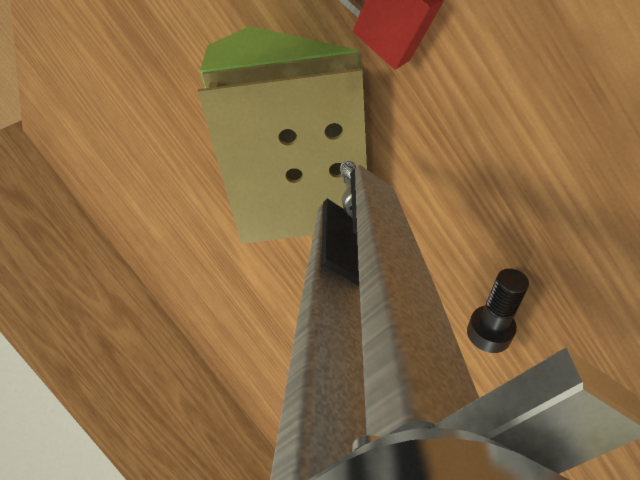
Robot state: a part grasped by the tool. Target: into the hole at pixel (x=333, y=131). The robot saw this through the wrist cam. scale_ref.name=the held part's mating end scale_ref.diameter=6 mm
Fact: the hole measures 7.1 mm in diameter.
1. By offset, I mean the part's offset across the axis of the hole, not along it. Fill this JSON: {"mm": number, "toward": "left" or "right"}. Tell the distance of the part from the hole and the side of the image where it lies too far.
{"mm": 2.6, "toward": "right"}

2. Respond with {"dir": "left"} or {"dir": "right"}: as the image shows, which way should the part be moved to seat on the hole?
{"dir": "left"}

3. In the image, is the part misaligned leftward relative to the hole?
No

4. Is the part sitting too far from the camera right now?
Yes

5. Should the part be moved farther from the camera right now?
No

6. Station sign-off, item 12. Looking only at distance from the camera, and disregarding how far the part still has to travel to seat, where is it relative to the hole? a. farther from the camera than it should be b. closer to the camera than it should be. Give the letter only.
a
